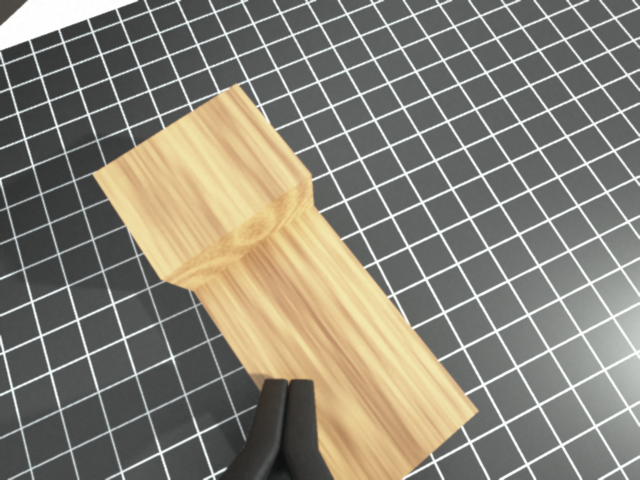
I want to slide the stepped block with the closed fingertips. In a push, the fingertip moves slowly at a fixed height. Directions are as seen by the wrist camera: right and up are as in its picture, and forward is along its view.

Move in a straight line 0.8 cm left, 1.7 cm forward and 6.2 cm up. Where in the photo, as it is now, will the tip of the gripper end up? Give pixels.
(269, 198)

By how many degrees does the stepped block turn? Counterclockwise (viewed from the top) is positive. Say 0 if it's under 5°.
0

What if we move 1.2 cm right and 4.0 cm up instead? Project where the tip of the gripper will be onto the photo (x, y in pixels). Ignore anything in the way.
(328, 266)
